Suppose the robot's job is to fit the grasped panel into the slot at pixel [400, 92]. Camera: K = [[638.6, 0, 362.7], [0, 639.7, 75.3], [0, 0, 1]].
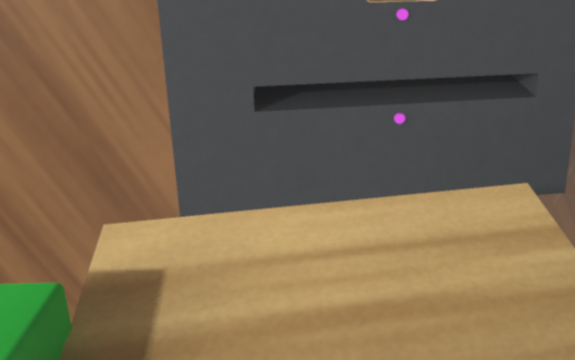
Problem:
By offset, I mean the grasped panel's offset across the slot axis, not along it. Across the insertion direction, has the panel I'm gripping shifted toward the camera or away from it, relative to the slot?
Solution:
It has shifted toward the camera.
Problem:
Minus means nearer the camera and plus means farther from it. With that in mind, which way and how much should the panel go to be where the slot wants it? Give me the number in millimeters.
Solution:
+6 mm
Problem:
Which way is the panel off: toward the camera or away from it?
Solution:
Toward the camera, 6 mm.
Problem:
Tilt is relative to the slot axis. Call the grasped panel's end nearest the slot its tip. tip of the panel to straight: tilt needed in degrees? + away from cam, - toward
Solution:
+4°
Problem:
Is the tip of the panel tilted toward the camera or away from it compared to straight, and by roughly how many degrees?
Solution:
Toward the camera, 4°
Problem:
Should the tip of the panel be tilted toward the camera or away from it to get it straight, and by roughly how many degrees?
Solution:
Away from the camera, 4°
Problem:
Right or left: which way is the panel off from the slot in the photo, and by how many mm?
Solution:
Left, 17 mm
